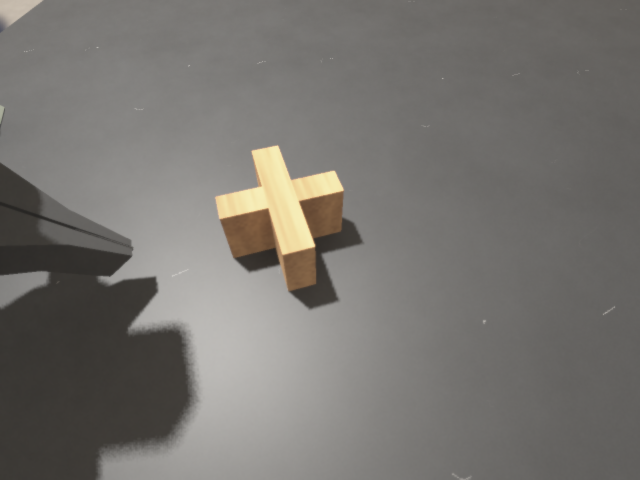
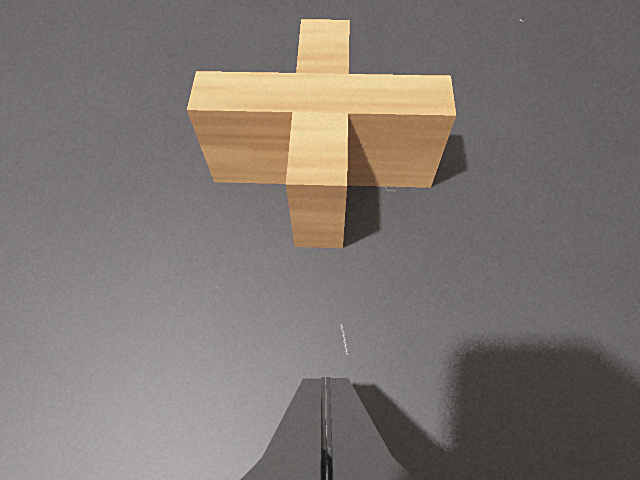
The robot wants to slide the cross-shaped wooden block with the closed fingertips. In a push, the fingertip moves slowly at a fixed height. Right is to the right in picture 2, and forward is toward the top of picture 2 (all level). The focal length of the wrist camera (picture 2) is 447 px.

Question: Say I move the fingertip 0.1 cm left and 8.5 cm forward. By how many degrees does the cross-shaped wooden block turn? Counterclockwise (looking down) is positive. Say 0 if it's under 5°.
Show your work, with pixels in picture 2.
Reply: The push goes from (326, 415) to (320, 119).
In picture 2, it goes mostly up.
The center of mass is at (321, 133).
The push's line passes through the center of mass.
Pushing up, through the center of mass, slides it with almost no turn.
Answer: 0

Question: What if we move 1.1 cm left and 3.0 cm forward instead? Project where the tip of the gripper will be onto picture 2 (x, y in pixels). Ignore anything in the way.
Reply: (279, 286)
